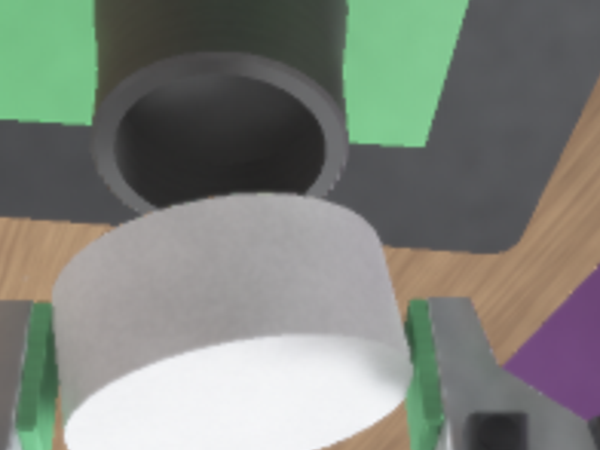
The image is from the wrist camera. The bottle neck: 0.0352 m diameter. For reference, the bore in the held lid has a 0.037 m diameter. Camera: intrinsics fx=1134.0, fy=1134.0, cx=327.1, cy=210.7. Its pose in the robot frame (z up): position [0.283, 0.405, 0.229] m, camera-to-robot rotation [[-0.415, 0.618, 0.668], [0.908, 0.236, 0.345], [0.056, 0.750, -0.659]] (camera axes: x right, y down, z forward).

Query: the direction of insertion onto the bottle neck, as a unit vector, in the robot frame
[0.00, 0.00, -1.00]
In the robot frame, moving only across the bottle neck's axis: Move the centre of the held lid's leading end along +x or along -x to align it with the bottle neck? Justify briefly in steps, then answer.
Move right ≈ -0.1 mm, along [-0.34, 0.94, 0.00]
Move to the far side ≈ -1.5 mm, along [0.94, 0.34, 0.00]
x: -0.1 × -0.34 + -1.5 × 0.94 = -1.4 mm
Final answer: -x
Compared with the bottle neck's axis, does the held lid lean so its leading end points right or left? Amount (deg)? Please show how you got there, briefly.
Leading end at (220, 281)
10 mm back along its center line: (233, 354)
If it were straight, that would be at (219, 348)
The difference has a component of 13.7 px right
At about 8.38 px/mm, that's 13.7 / 8.38 = 1.6 mm
Its rear end leans asin(1.6 / 10) = 9° that way, so its leading end points left
Final answer: left, 9°
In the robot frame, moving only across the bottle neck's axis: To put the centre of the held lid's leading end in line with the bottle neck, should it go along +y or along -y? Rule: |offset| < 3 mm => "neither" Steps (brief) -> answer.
Move right ≈ -0.1 mm, along [-0.34, 0.94, 0.00]
Move to the far side ≈ -1.5 mm, along [0.94, 0.34, 0.00]
y: -0.1 × 0.94 + -1.5 × 0.34 = -0.6 mm
Final answer: neither
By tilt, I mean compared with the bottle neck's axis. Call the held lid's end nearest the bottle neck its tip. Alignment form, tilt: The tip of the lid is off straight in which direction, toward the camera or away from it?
The tip is off straight by 10° toward the camera.
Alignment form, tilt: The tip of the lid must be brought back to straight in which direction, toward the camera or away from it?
The tip must be brought back 10° away from the camera.
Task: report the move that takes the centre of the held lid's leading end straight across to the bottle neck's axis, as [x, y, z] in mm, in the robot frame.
[-1.4, -0.6, 0.0]
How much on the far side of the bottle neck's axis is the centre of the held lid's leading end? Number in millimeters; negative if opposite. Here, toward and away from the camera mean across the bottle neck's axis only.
1.5
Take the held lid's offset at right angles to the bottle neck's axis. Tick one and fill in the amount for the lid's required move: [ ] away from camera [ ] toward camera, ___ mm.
Toward camera, 1.5 mm
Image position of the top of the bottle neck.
(220, 153)
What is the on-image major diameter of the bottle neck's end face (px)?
249 px
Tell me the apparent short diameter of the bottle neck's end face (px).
173 px
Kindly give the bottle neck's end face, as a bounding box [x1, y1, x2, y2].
[95, 59, 344, 233]
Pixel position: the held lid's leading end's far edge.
(215, 349)
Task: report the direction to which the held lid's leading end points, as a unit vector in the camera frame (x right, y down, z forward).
[-0.20, -0.85, 0.49]
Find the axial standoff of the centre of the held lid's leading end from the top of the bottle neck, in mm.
20.8 mm
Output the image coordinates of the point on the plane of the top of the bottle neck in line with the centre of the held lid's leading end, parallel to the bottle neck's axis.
(221, 161)
